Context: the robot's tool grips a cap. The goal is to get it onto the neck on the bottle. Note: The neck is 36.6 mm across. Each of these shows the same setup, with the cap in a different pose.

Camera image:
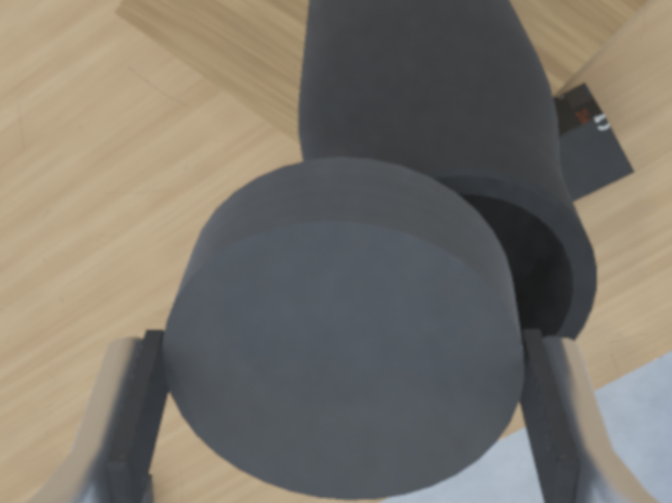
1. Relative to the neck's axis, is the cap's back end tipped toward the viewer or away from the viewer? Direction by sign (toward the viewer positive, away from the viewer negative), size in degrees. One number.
-1

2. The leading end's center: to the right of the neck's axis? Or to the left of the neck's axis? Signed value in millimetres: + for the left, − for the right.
13.9
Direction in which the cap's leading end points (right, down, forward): [0.07, -0.44, 0.89]

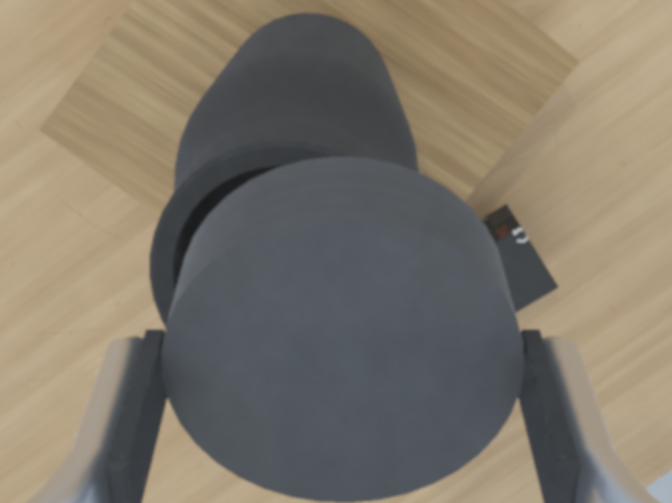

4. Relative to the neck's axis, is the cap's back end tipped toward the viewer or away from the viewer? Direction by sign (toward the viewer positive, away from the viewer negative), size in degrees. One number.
-14

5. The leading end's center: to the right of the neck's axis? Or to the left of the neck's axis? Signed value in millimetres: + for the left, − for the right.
-7.9
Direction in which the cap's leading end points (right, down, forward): [0.00, -0.42, 0.91]

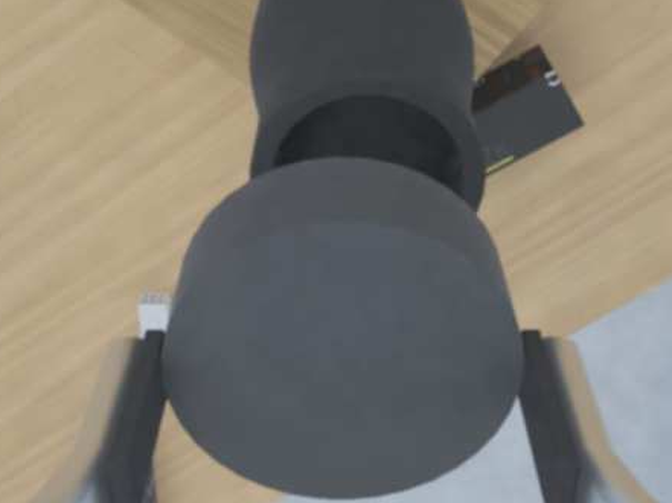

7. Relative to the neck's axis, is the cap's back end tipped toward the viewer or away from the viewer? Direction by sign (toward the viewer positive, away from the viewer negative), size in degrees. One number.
-2

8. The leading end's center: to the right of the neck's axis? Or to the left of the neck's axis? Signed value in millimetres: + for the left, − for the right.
4.0
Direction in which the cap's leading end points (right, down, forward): [-0.01, -0.44, 0.90]

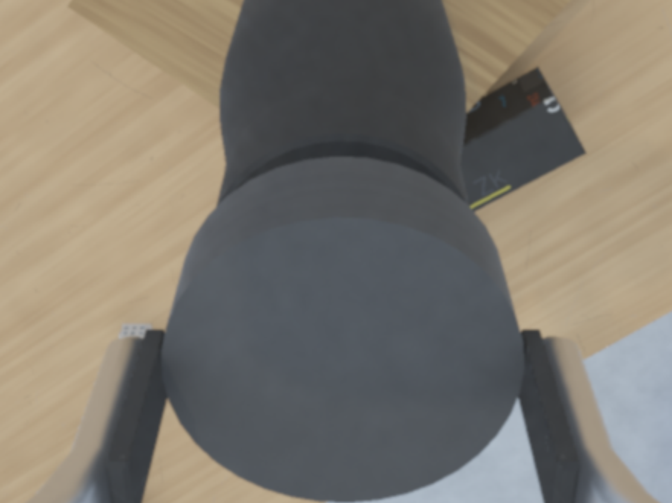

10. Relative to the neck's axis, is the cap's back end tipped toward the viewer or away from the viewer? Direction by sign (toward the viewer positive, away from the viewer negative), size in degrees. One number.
0

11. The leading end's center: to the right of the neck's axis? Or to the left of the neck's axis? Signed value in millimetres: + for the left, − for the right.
0.0
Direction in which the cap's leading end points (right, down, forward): [0.00, -0.42, 0.91]

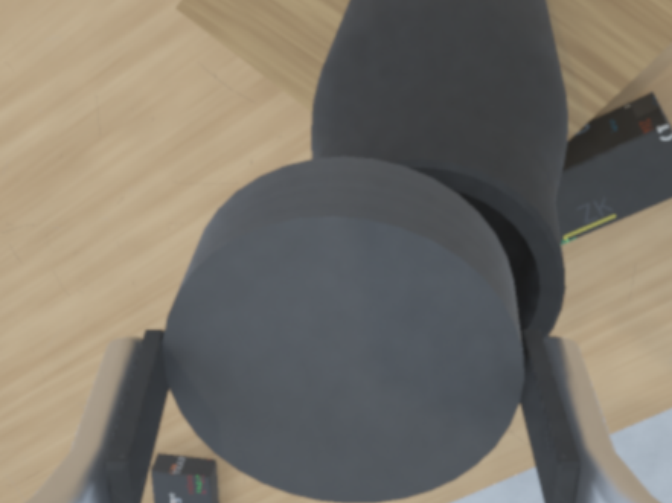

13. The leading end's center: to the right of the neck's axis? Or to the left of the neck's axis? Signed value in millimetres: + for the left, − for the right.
9.0
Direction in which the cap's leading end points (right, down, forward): [0.09, -0.41, 0.91]

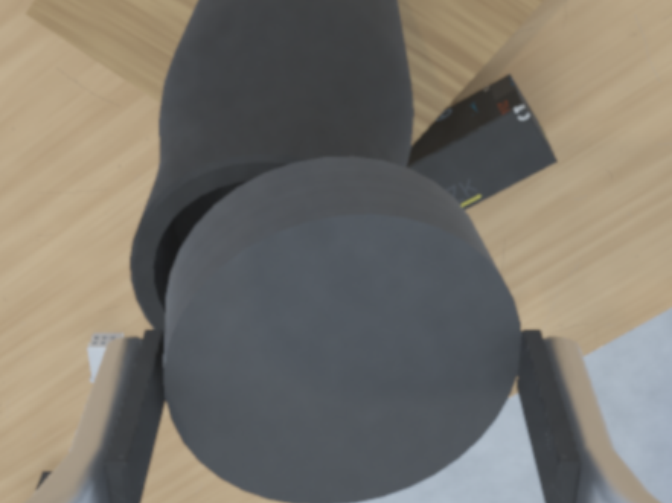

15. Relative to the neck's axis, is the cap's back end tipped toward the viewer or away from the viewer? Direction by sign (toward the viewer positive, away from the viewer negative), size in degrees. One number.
2

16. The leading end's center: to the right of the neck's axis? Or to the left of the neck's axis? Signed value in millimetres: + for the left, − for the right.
-8.4
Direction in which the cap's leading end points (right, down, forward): [-0.15, -0.40, 0.90]

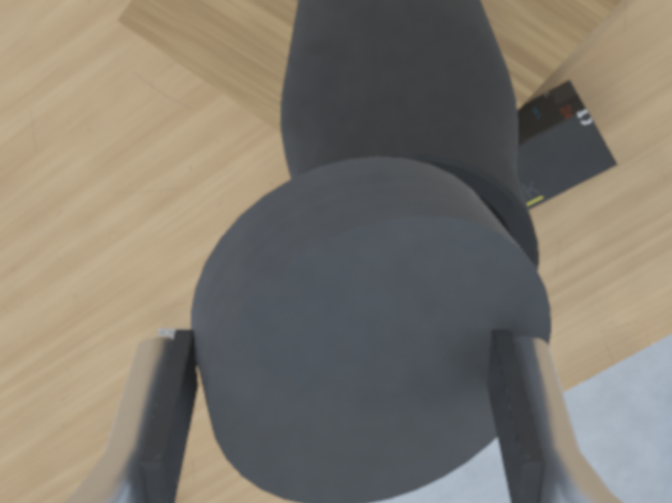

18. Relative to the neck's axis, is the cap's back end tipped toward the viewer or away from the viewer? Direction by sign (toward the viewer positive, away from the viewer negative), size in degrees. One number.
-2

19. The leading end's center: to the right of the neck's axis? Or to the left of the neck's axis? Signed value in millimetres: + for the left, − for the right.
8.3
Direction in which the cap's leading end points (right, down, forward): [-0.29, -0.41, 0.86]

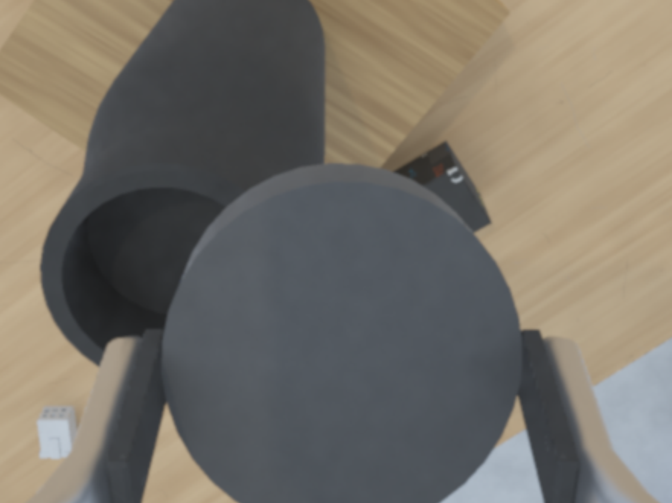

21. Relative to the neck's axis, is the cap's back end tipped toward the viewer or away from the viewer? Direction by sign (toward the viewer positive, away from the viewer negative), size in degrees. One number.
13

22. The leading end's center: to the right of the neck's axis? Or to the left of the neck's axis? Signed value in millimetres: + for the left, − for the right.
-23.7
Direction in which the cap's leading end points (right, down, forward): [-0.06, -0.09, 0.99]
